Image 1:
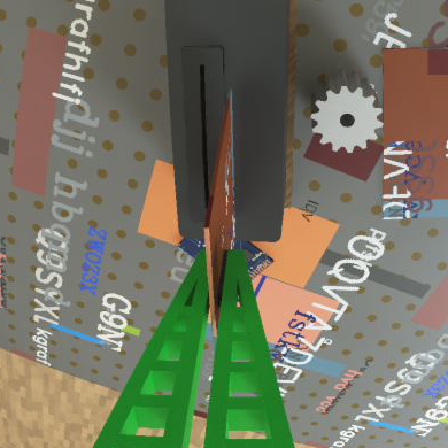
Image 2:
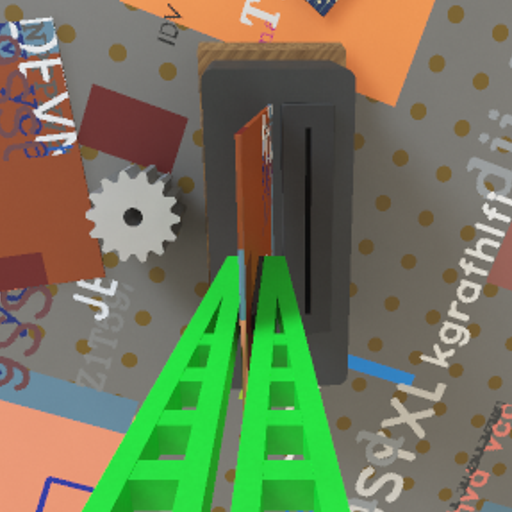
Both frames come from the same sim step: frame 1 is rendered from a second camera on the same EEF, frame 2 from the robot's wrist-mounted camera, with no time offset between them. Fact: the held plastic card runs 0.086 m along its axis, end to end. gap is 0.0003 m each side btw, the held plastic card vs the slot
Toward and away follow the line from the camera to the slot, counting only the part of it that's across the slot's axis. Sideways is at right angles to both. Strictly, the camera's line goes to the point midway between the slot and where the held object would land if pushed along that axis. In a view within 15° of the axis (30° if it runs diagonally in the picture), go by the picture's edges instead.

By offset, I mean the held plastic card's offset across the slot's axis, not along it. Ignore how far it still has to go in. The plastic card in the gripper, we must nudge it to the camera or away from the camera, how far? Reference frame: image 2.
Away from the camera, 9 mm.
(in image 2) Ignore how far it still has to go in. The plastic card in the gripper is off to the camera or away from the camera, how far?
To the camera, 9 mm.
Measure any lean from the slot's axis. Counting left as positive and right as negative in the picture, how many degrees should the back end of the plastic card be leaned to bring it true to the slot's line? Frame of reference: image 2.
-4°
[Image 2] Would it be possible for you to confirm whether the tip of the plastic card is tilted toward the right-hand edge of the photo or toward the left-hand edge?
It is tilted toward the right-hand edge.
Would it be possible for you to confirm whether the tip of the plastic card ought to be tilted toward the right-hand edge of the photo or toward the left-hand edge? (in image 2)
It ought to be tilted toward the left-hand edge.
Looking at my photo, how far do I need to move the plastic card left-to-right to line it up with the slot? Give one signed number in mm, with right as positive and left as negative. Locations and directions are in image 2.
+9 mm
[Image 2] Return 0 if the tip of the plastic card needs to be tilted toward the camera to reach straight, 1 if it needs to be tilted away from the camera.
0
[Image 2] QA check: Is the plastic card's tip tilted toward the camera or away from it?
The tip is tilted 6° away from the camera.
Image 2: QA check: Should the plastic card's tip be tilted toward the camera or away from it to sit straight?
The tip should be tilted 6° toward the camera.
